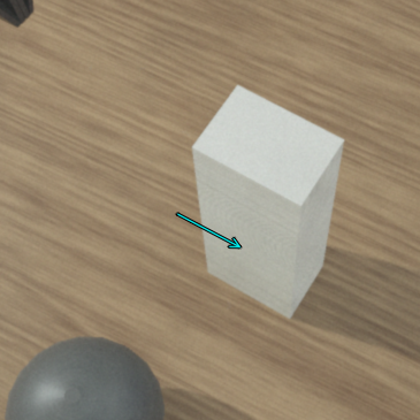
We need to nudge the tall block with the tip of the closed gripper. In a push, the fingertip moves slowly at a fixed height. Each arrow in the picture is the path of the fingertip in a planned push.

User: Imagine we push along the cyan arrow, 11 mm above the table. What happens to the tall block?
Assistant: It slides along with almost no turn.
